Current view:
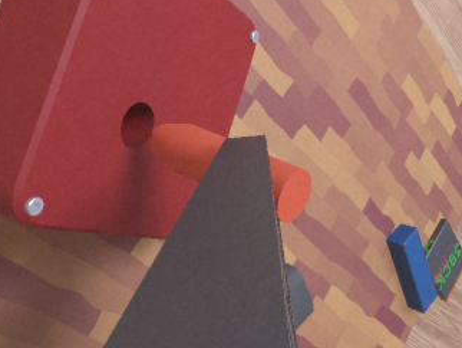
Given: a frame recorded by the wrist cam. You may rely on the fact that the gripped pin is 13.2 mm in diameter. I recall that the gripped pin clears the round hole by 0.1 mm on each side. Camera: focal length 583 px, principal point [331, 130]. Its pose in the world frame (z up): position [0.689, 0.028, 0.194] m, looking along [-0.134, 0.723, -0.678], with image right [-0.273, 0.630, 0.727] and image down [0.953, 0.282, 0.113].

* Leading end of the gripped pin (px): [162, 138]
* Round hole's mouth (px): [138, 125]
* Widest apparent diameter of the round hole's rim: 48 px
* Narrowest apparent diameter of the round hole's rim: 32 px
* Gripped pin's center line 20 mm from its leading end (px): [216, 162]
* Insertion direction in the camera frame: [-0.91, -0.21, 0.36]
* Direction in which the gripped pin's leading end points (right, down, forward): [-0.83, -0.29, 0.48]
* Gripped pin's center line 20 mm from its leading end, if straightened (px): [224, 155]
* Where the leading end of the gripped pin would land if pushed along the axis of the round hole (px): [132, 131]
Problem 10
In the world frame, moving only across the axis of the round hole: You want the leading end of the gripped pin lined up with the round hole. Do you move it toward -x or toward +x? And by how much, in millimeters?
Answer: 2 mm -x
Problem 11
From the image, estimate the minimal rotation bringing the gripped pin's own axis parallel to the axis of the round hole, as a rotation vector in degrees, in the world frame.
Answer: [-6, -6, 2]
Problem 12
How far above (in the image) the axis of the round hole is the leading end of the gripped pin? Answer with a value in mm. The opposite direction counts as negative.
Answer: -2
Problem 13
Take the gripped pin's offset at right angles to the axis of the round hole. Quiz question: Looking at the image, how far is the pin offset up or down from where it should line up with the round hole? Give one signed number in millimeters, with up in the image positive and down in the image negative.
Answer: -2 mm
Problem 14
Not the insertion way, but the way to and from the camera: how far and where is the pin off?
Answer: 1 mm too close to the camera
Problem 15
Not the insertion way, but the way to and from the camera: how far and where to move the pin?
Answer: 1 mm farther from the camera
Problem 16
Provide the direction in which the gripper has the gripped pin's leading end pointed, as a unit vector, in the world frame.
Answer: [-0.12, -0.26, -0.96]
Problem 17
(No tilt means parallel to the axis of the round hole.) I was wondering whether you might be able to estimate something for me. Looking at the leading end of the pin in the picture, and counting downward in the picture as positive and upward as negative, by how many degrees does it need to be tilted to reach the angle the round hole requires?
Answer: +6°
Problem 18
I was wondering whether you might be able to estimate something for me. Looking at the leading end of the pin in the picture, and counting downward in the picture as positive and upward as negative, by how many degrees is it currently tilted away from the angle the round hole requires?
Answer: -6°
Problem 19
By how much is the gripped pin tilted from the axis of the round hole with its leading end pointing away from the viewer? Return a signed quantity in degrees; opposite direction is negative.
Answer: +7
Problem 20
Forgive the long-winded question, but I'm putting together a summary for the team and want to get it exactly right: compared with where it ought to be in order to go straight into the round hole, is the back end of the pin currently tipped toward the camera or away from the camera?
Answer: Toward
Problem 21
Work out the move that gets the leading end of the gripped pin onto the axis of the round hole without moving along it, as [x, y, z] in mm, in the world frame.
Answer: [-1.9, 1.3, -0.5]
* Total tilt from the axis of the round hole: 9°
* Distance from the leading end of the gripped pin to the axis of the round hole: 2 mm
